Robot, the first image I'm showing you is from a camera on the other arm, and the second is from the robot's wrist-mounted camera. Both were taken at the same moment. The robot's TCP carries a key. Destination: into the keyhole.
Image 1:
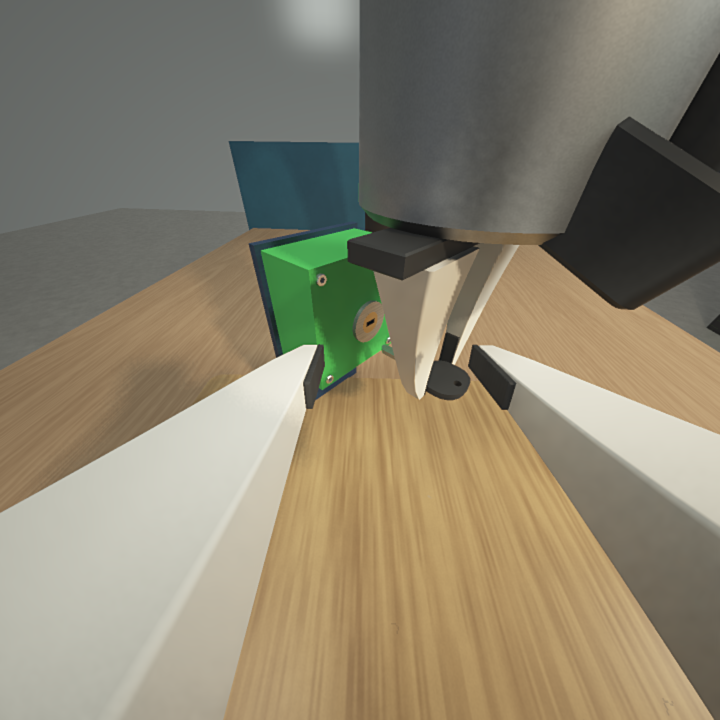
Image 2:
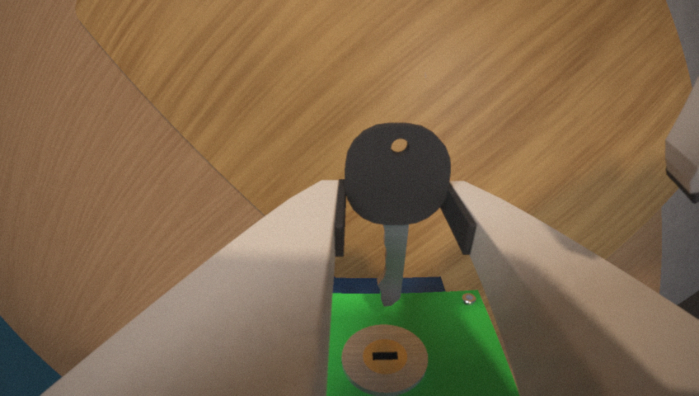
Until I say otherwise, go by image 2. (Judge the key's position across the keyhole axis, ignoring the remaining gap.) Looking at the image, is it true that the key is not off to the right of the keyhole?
Yes
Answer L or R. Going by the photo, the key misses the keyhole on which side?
L
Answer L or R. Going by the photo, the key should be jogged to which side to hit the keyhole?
R
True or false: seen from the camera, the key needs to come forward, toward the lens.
True
